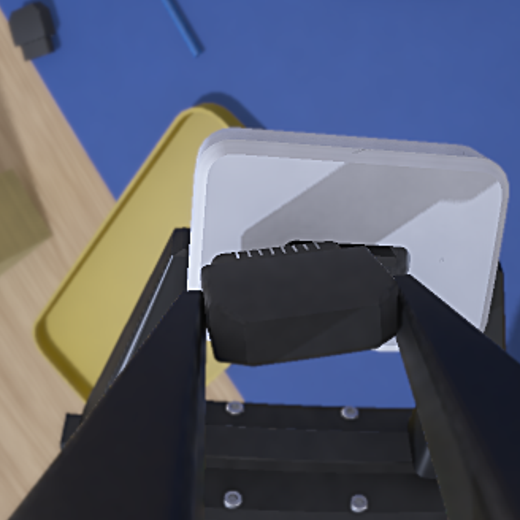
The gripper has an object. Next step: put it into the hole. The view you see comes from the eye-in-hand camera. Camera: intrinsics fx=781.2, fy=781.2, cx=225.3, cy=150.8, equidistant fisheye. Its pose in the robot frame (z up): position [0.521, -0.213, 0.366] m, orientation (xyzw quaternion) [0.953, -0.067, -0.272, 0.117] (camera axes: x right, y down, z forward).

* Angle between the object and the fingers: 12.2°
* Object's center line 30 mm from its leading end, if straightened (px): (289, 325)

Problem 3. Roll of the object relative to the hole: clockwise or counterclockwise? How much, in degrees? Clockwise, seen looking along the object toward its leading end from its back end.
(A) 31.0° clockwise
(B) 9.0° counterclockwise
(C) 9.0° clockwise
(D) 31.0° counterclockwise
B

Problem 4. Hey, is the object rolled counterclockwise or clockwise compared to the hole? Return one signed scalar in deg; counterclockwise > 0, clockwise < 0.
+9.0
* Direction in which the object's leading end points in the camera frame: [-0.11, -0.20, 0.97]
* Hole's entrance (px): (346, 260)

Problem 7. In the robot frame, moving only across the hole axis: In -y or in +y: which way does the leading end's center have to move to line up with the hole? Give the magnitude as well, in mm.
-y, 2.8 mm

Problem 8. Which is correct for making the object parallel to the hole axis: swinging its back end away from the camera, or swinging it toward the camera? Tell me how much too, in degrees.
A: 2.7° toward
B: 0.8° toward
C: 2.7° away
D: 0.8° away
A

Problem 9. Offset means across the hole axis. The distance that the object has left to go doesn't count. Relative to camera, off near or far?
Near

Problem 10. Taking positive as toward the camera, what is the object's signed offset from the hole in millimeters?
+4.8 mm
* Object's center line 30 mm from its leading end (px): (309, 326)

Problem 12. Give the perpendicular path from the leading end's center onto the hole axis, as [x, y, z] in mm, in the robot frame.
[11.8, -2.8, -7.1]
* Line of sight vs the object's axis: 22.2°

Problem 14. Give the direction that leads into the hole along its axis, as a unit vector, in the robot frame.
[-0.51, 0.00, -0.86]

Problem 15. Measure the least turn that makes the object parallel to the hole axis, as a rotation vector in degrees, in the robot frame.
[-2, -6, 1]
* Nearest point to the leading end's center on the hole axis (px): (347, 263)
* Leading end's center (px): (276, 263)

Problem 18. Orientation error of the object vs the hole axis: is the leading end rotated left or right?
Left

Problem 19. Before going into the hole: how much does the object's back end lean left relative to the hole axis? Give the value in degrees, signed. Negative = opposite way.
-5.6
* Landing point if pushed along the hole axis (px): (276, 260)
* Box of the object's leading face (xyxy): [210, 240, 340, 285]
